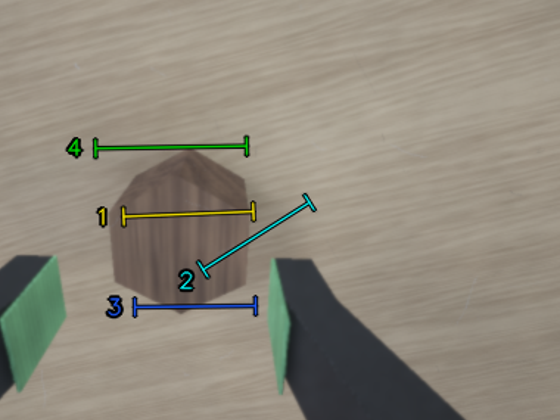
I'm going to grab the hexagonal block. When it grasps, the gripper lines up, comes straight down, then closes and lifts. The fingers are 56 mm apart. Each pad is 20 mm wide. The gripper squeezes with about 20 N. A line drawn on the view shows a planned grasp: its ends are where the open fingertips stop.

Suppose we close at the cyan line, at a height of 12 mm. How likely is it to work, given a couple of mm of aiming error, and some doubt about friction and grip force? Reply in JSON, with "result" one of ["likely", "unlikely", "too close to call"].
{"result": "unlikely"}
